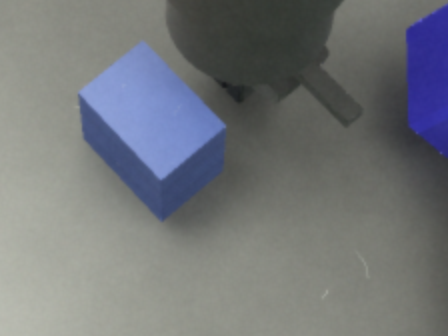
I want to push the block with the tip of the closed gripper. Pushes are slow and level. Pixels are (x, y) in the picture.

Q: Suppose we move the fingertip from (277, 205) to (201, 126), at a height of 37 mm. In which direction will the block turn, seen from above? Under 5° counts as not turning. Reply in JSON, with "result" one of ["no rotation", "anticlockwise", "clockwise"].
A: {"result": "anticlockwise"}
